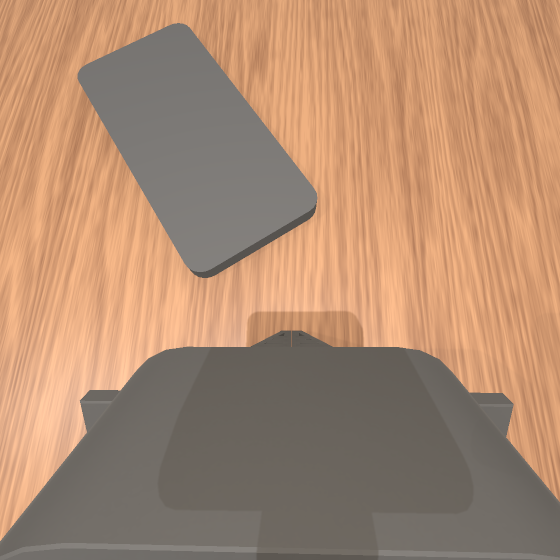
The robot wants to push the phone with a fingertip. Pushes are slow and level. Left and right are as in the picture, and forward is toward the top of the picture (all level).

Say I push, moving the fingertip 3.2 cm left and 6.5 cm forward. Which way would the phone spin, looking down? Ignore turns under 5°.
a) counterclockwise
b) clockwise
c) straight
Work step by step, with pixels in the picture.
The push goes from (291, 337) to (226, 209).
In the picture, it goes mostly up.
The center of mass is at (190, 136).
The push's line passes through the center of mass.
Pushing up, through the center of mass, slides it with almost no turn.
Answer: c

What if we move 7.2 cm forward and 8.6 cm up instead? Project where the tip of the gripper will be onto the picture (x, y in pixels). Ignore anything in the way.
(288, 17)

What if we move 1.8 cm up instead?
(291, 331)
